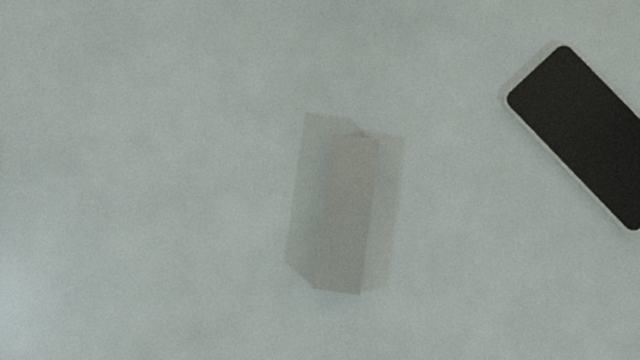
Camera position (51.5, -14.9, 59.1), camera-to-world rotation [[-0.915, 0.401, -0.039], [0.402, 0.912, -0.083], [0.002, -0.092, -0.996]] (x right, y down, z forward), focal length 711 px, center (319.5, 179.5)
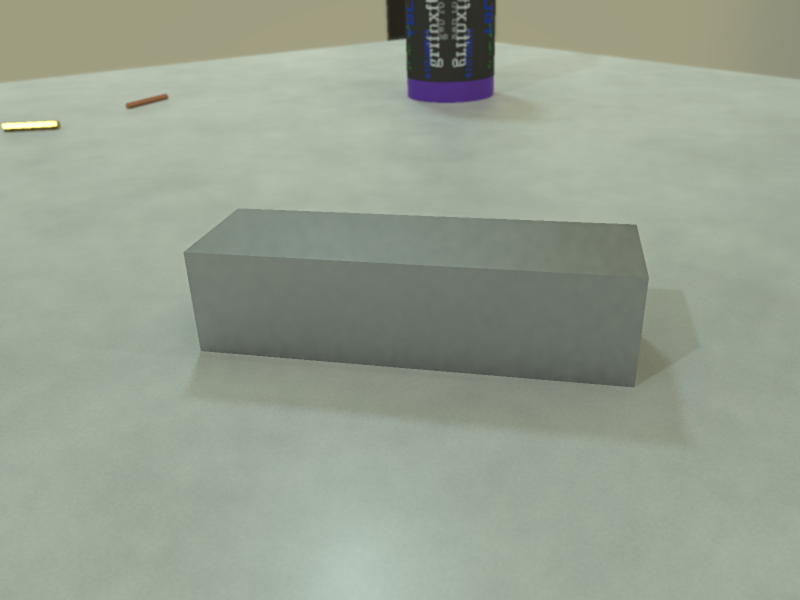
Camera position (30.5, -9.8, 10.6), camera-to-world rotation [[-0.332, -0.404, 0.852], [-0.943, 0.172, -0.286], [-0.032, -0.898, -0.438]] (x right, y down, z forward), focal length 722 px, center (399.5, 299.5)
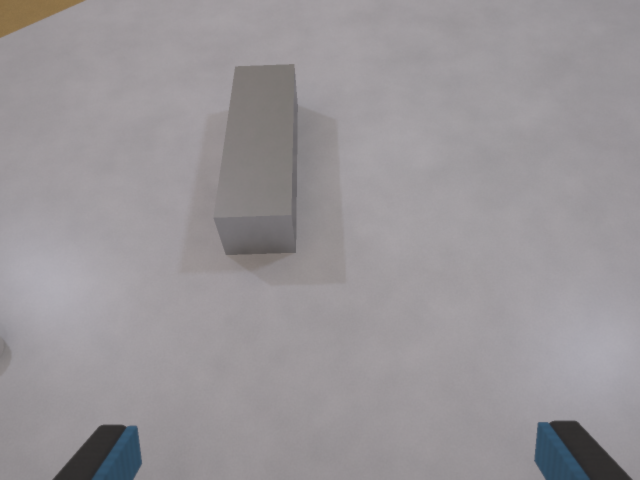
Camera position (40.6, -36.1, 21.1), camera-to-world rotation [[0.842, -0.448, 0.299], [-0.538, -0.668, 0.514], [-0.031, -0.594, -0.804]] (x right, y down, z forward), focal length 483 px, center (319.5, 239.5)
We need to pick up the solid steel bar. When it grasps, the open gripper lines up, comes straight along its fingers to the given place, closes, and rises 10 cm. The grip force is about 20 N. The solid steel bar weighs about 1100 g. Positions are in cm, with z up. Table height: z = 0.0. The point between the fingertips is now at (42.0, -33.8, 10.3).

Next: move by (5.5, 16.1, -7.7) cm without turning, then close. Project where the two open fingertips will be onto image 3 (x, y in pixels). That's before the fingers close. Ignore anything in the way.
(181, 161) and (333, 157)

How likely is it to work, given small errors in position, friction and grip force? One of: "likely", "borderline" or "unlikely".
borderline
